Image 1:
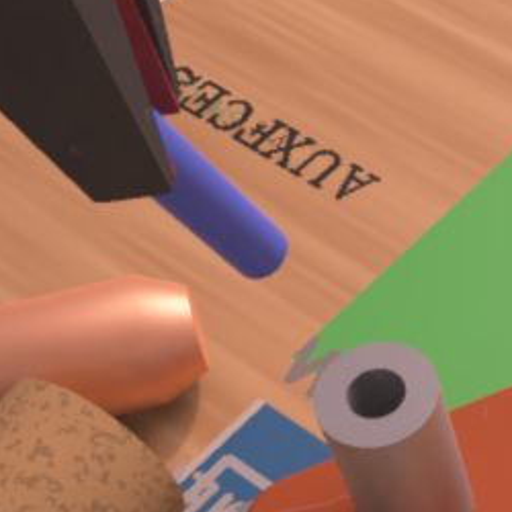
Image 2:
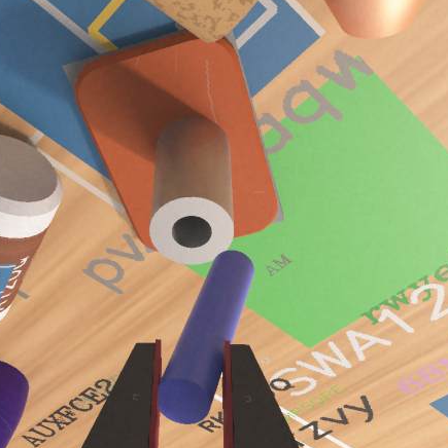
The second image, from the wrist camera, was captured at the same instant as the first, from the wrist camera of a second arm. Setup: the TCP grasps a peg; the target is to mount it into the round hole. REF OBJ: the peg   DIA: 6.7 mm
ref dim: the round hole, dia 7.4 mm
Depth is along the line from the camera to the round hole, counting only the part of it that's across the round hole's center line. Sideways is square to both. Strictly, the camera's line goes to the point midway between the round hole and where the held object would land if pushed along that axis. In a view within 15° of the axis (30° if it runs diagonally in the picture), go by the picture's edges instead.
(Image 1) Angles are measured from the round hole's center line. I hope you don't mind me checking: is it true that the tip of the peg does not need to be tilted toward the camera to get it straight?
No

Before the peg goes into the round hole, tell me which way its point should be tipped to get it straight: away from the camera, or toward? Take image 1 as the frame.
Toward

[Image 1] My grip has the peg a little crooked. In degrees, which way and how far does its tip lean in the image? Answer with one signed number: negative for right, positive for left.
-15°

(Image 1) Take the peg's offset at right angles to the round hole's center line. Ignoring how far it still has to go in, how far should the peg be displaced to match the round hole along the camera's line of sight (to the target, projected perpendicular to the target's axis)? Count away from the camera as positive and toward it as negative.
-8.8 mm

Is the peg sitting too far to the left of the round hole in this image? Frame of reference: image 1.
Yes
